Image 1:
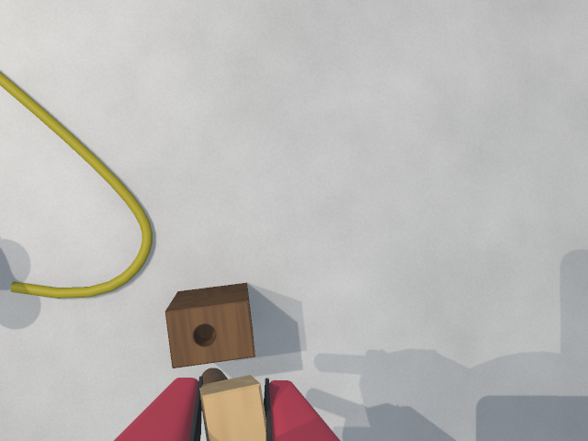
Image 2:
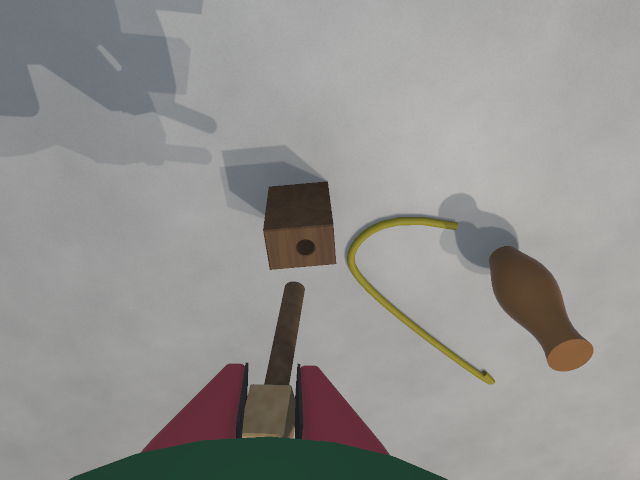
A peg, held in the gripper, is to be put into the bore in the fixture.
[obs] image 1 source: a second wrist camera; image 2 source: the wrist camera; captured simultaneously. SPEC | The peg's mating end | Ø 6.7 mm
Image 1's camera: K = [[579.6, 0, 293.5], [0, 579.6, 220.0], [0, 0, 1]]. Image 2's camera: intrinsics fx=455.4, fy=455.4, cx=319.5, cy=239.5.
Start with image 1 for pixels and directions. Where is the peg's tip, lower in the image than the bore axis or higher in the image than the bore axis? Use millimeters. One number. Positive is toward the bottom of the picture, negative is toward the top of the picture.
4.6

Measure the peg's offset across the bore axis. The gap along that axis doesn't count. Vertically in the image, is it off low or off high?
Low

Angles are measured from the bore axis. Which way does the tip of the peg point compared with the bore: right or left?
Left

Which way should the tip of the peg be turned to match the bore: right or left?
Right

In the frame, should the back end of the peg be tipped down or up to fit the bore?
down

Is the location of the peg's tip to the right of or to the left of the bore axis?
Right

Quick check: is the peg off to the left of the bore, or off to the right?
It's off to the right.
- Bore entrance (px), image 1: [204, 335]
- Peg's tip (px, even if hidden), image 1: [212, 380]
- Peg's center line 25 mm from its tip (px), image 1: [221, 395]
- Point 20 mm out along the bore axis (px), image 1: [200, 352]
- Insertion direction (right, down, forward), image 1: [-0.09, -0.04, 0.99]
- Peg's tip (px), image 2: [294, 287]
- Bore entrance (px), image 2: [305, 247]
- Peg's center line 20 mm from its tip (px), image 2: [285, 337]
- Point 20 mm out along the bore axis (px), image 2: [306, 278]
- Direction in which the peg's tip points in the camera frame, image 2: [0.10, -0.66, 0.75]
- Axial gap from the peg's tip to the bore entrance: 31.2 mm
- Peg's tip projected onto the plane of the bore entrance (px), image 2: [295, 237]
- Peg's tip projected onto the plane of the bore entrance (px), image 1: [217, 349]

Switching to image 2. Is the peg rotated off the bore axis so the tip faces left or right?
Right

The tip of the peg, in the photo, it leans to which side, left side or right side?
right
